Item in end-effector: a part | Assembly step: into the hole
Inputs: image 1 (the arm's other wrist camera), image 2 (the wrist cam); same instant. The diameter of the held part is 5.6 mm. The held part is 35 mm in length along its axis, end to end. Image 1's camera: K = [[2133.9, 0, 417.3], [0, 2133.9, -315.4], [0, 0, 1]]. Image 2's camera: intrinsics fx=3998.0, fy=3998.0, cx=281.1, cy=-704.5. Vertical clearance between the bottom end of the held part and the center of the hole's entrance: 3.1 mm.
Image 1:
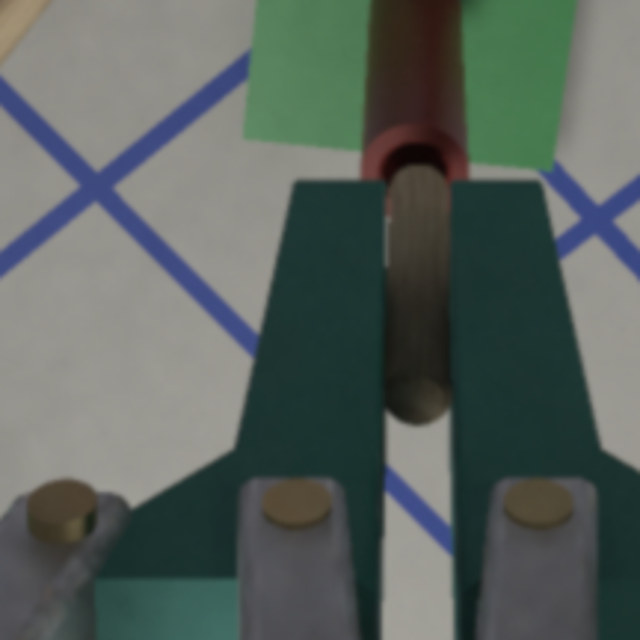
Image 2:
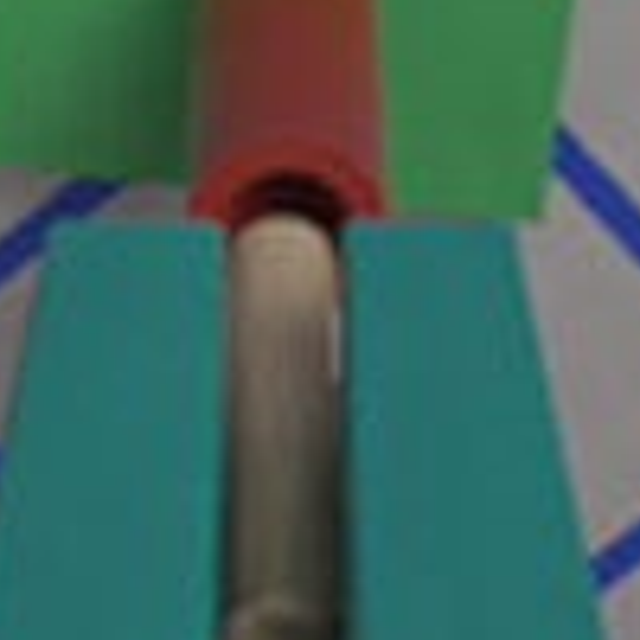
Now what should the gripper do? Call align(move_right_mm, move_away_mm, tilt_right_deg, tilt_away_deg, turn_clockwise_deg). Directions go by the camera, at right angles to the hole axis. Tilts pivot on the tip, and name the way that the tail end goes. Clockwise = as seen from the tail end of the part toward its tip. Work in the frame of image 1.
align(-0.4, 0.1, 0, 0, 0)
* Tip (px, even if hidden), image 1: (418, 188)
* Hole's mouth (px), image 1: (414, 174)
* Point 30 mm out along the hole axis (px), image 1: (414, 345)
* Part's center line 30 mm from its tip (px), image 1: (417, 365)
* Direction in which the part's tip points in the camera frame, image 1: [0.00, -0.26, 0.96]
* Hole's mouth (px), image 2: (287, 231)
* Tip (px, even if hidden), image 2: (279, 262)
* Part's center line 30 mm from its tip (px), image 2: (281, 595)
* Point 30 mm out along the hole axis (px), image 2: (288, 554)
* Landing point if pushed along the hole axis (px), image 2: (279, 233)
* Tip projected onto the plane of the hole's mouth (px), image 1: (418, 172)
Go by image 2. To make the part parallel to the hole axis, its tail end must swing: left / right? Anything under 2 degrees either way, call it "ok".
ok
